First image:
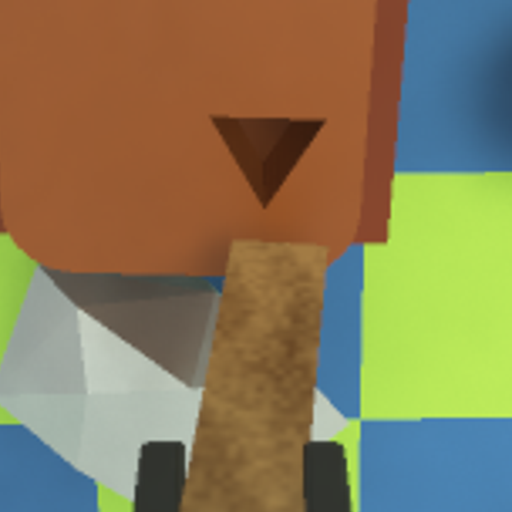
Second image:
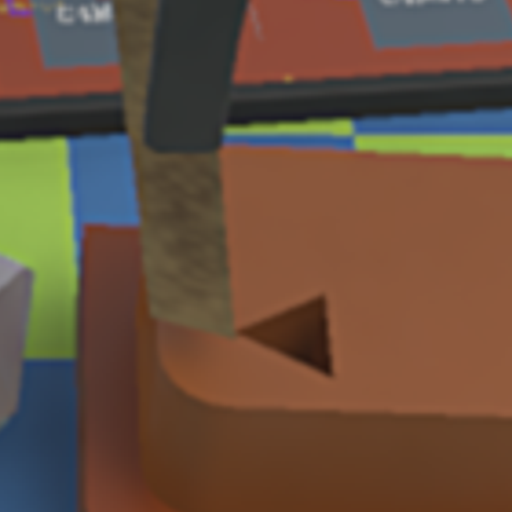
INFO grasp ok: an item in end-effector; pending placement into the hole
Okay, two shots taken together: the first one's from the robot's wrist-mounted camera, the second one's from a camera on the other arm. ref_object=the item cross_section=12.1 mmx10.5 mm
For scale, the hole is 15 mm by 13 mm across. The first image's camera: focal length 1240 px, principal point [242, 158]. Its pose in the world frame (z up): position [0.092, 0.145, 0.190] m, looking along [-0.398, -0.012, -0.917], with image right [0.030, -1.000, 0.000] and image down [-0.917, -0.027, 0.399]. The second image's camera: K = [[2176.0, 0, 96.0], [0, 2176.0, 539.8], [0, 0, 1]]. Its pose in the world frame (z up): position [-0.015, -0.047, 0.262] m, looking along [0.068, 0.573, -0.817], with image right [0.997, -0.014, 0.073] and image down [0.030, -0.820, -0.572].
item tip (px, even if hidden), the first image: [280, 260]
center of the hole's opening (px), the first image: [266, 149]
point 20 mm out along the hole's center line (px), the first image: [270, 218]
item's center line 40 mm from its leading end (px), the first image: [246, 503]
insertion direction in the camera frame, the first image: [0.00, -0.40, 0.92]
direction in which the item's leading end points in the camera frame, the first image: [0.11, -0.55, 0.83]
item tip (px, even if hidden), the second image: [204, 314]
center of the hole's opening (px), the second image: [297, 334]
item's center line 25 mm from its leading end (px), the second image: [190, 163]
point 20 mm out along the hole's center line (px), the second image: [321, 230]
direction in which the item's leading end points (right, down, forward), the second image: [0.11, 0.65, 0.75]
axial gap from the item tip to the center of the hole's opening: 5.6 mm
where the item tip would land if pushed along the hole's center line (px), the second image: [200, 343]
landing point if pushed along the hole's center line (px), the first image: [279, 240]
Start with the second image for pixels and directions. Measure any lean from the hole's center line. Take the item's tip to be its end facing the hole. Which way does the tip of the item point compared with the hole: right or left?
Right
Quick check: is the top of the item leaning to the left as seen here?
Yes.
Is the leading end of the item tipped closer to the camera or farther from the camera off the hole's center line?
closer
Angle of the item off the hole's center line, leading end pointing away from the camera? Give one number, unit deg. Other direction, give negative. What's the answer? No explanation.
-3.9
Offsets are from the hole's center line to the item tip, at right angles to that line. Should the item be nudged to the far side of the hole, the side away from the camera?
Yes
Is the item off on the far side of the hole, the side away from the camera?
No
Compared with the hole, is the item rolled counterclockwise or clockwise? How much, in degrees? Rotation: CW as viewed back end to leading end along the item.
counterclockwise, 1.7°
